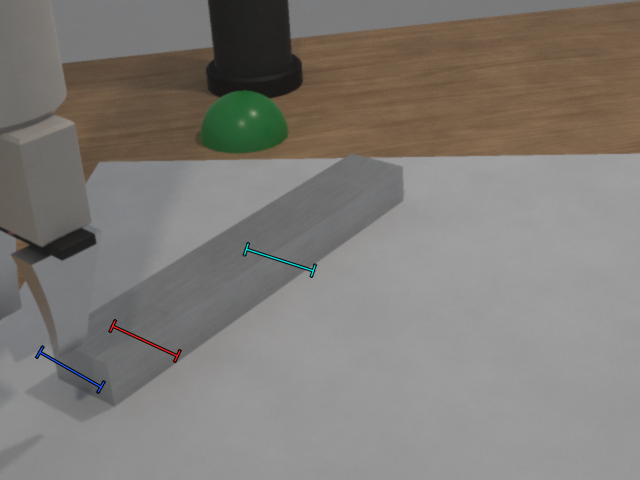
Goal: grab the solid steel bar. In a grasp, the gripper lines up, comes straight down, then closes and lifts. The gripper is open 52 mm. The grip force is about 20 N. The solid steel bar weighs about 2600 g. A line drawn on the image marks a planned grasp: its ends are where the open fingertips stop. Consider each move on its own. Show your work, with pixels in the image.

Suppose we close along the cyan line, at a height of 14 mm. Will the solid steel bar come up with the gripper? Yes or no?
Open fingertips: [246, 249] and [313, 270]
Way in: a finger hits the solid steel bar at [238, 236].
Answer: No

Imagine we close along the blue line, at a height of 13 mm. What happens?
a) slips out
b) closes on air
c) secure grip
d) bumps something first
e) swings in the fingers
Open fingertips: [39, 352] and [100, 387]
Way in: a finger hits the solid steel bar at [107, 358].
Answer: d
